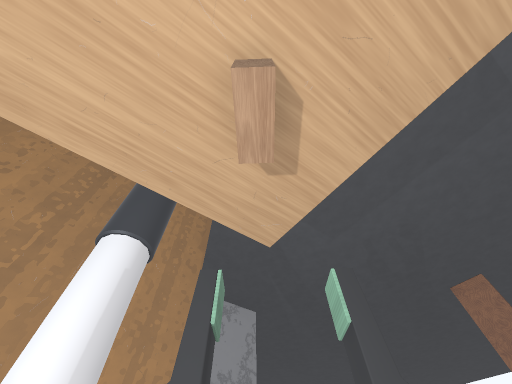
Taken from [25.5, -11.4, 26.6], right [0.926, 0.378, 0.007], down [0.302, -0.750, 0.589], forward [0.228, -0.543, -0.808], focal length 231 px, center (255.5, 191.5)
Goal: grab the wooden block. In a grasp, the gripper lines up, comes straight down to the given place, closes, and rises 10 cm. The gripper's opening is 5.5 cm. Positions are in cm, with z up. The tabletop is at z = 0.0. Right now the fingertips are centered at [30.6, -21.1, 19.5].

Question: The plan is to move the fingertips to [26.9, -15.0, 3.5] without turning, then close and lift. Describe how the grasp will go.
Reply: It's held firmly, and lifts cleanly.

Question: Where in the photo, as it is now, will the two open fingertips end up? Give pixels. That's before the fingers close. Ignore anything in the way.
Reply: [223, 76] and [283, 76]

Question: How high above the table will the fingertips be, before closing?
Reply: 3.5 cm
